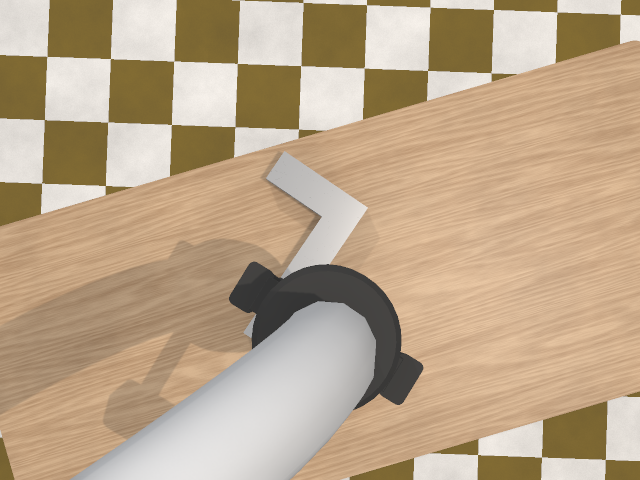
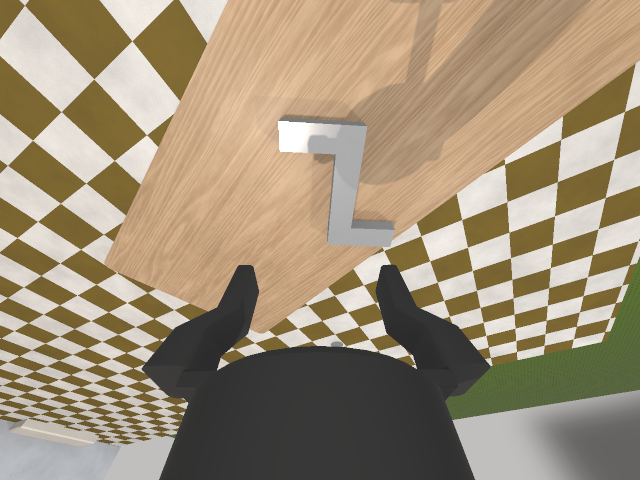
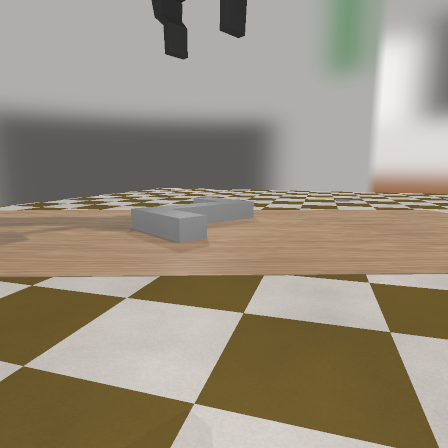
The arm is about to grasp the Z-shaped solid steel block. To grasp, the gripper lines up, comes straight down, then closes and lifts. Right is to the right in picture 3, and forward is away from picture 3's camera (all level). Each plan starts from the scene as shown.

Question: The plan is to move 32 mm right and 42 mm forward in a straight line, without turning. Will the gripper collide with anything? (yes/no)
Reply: no

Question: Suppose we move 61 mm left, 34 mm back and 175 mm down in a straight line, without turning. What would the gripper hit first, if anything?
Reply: The Z-shaped solid steel block

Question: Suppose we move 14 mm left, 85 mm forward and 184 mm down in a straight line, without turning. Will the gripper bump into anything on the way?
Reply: Yes

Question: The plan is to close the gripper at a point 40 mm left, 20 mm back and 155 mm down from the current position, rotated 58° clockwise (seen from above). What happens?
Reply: A finger hits the Z-shaped solid steel block on the way in.
